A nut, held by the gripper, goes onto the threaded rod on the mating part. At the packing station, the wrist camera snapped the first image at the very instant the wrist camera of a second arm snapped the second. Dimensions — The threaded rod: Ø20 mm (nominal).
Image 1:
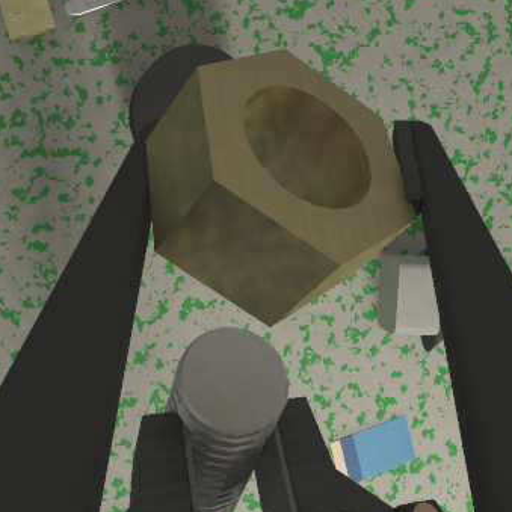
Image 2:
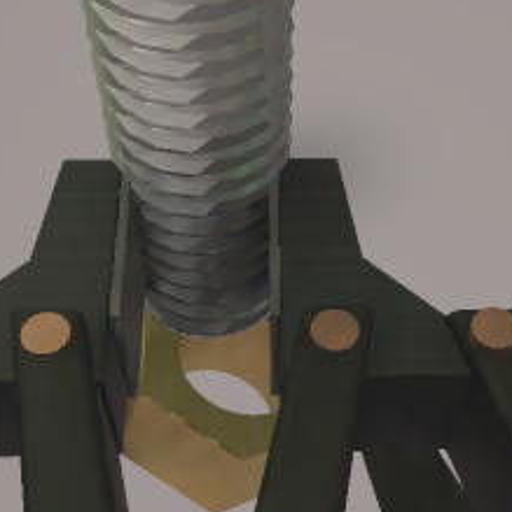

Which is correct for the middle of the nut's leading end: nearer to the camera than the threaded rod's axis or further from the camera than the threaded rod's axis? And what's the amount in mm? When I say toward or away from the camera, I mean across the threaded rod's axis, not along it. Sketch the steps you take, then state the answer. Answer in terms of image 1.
Image 1: leading end at (248, 211), threaded rod at (234, 375)
Image 2: leading end at (242, 360), threaded rod at (212, 278)
Let g be the gap along the axis, d the offset away from image 1's camera, and s the offset to the right in image 1
s ≈ -6.4 mm
In image 1 it looks 21.9 mm out along the axis: 0.5 g + 0.87 d + 0.04 s = 21.9
In image 2 it looks 13.6 mm out along the axis: 0.6 g - 0.75 d + 0.3 s = 13.6
Solving: g = 33.6 mm, d = 6.2 mm
=> 6.2 mm further

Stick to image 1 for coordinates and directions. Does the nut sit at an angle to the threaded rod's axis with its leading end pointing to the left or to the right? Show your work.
Leading end at (248, 211)
10 mm back along its center line: (282, 173)
If it were straight, that would be at (262, 166)
The difference has a component of 21.5 px to the right
At about 7.07 px/mm, that's 21.5 / 7.07 = 3.0 mm
Its tail end leans asin(3.0 / 10) = 17° that way, so its leading end points to the left
=> Left

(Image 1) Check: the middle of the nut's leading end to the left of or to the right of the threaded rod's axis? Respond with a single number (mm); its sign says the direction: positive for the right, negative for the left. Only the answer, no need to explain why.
-6.4

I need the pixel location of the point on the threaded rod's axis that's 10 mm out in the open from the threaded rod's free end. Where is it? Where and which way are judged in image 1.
(246, 345)

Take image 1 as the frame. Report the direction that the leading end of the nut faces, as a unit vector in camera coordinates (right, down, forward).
[-0.52, 0.64, 0.57]

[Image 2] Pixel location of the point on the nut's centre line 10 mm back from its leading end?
(226, 395)

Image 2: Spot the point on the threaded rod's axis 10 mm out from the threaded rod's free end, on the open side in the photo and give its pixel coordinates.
(216, 322)

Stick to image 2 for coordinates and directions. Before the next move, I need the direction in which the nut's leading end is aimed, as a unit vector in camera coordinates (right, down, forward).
[0.31, -0.65, -0.70]

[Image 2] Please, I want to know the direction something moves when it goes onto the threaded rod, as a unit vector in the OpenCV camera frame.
[0.02, -0.60, -0.80]

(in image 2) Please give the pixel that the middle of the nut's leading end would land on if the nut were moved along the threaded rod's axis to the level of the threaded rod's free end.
(235, 227)

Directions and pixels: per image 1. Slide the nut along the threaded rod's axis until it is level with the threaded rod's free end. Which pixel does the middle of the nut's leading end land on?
(210, 332)

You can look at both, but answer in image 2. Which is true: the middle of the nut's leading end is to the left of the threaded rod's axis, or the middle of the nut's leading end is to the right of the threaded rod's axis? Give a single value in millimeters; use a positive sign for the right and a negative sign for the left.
3.5

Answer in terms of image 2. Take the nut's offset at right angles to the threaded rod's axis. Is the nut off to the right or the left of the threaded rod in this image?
The right

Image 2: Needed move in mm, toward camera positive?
8.3 mm

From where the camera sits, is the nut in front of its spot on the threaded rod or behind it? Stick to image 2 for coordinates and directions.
behind
